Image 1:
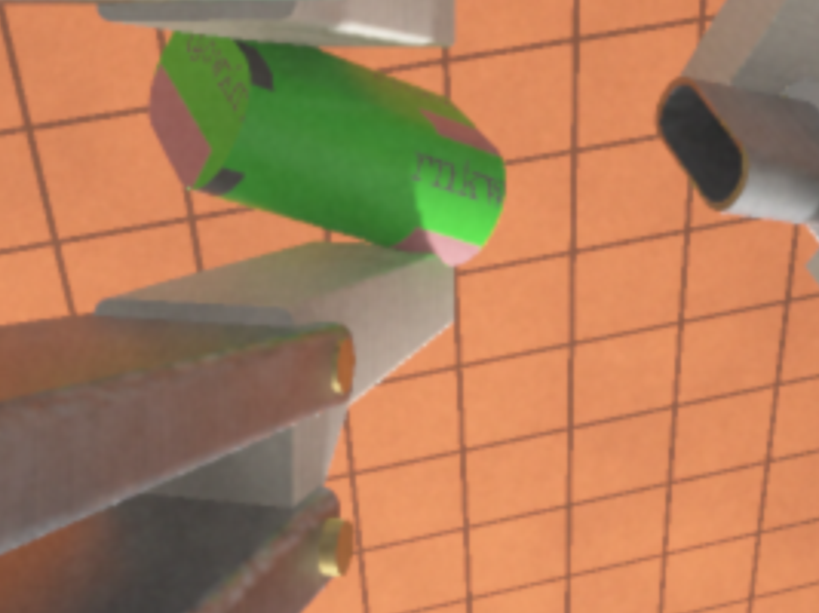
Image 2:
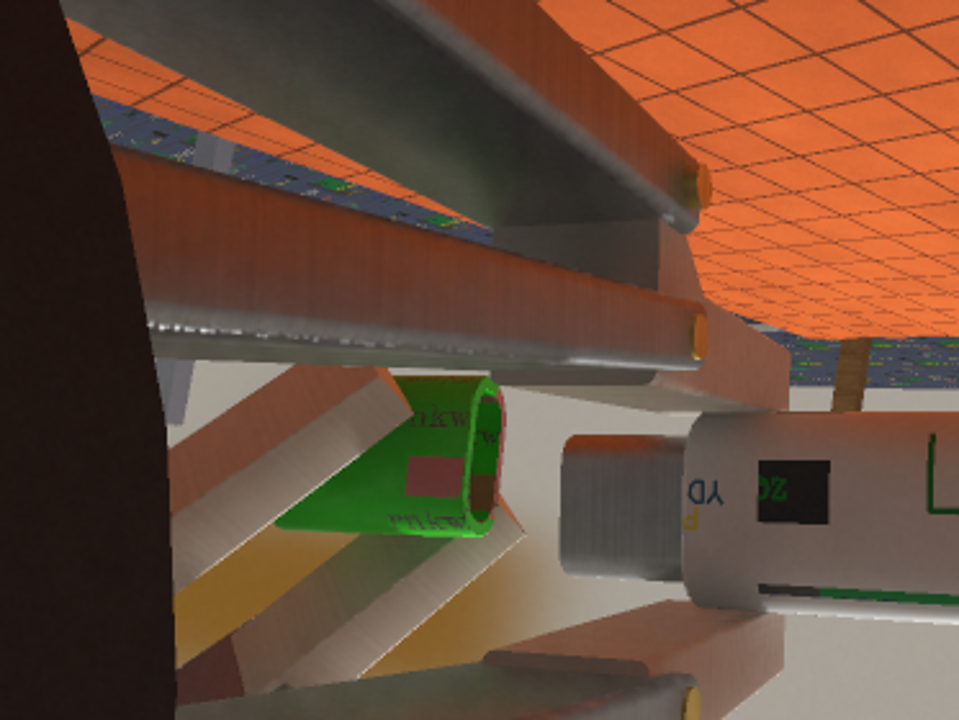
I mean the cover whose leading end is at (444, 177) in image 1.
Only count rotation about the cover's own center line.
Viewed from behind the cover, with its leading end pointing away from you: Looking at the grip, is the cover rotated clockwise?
Yes
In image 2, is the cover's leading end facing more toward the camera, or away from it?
Toward
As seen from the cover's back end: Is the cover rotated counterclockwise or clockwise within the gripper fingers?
Clockwise
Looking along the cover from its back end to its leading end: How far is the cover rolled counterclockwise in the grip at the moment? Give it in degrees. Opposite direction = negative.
-27
